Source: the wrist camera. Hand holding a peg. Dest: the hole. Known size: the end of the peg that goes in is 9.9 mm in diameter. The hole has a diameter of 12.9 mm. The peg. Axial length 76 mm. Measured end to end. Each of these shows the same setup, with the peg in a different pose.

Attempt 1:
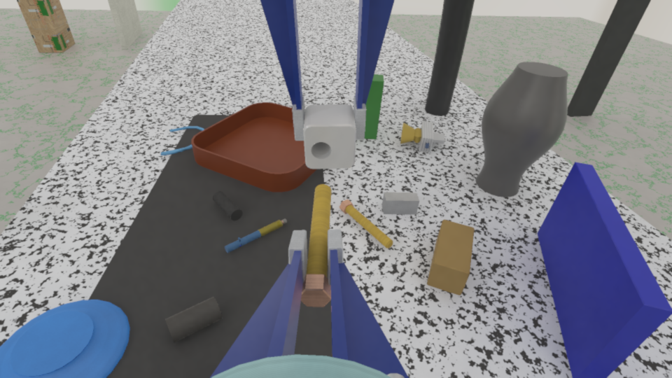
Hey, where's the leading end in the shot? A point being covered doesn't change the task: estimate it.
(323, 189)

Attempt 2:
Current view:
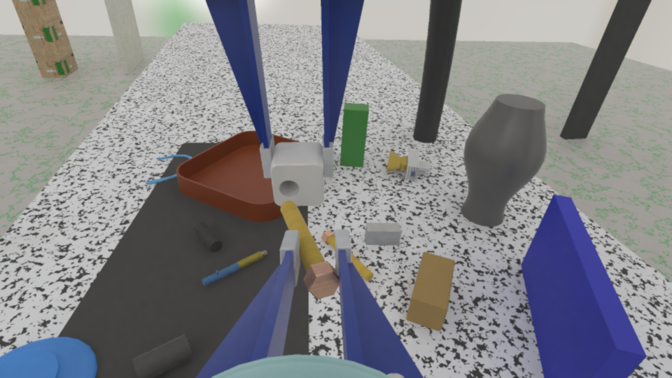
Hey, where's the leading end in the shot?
(288, 207)

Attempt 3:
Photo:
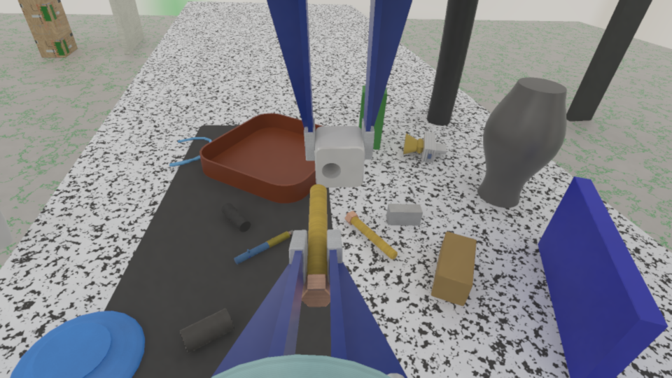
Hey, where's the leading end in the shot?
(318, 189)

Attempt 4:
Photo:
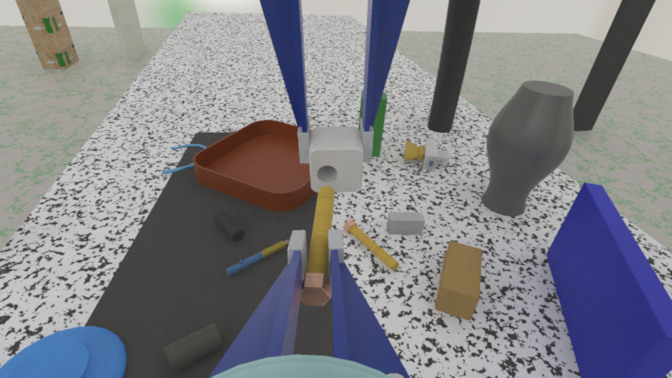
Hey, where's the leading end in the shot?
(326, 191)

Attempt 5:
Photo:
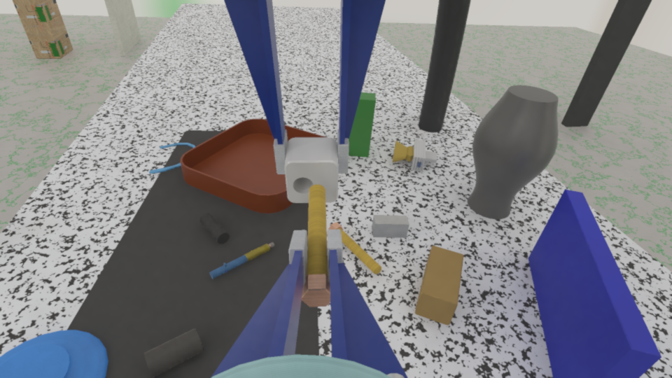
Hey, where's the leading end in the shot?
(317, 189)

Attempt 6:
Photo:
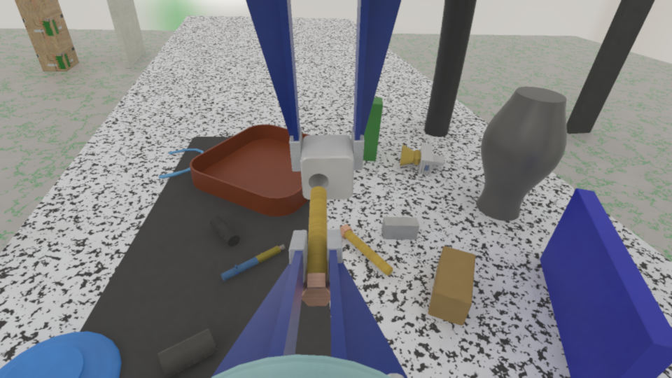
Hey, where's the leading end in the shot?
(318, 191)

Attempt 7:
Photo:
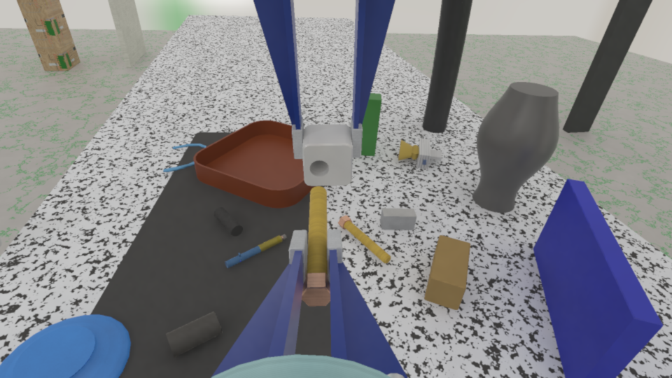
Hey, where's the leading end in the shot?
(318, 191)
